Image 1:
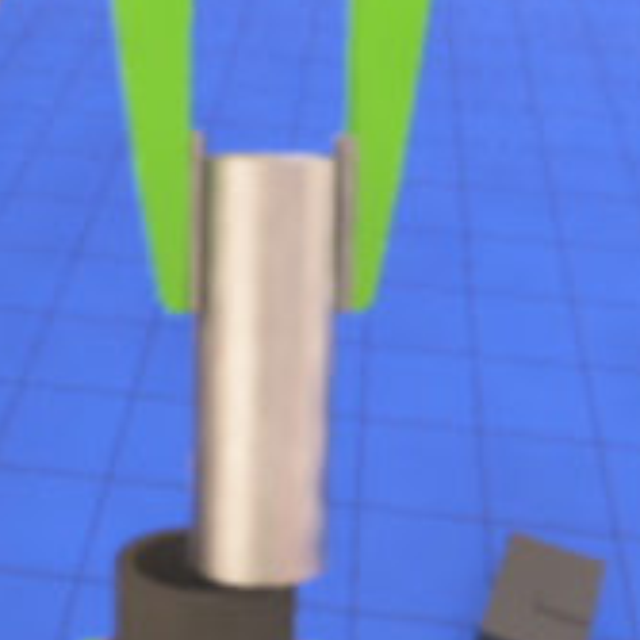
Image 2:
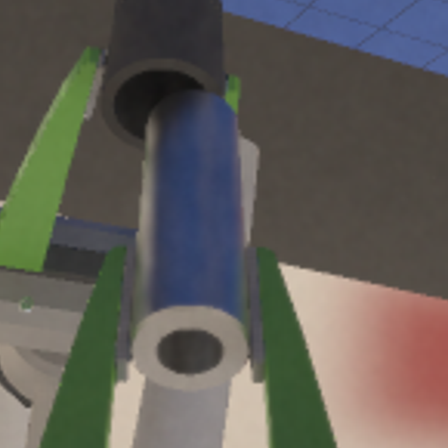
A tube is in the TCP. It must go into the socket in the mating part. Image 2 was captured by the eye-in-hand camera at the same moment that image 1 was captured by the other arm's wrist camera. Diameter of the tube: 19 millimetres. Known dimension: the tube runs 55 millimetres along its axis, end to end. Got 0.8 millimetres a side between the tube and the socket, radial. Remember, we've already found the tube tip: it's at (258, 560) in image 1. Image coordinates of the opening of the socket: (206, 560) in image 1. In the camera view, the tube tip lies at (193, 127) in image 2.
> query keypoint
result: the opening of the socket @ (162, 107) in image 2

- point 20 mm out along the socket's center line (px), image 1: (210, 422)
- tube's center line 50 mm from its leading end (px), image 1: (265, 195)
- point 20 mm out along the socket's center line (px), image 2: (158, 178)
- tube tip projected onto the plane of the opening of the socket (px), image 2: (193, 122)
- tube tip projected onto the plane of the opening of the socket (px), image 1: (257, 569)
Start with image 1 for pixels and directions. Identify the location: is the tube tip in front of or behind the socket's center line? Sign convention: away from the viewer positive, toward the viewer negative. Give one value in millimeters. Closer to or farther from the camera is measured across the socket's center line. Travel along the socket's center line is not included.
-2
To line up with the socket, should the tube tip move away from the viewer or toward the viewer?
away
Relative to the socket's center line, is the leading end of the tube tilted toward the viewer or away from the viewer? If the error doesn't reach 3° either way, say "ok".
toward
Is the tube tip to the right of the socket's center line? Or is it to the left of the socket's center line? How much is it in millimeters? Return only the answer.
right, 7 mm
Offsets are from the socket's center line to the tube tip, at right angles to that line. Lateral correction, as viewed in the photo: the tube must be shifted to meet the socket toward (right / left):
Left
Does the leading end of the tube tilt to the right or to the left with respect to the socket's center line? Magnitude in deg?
right, 1°
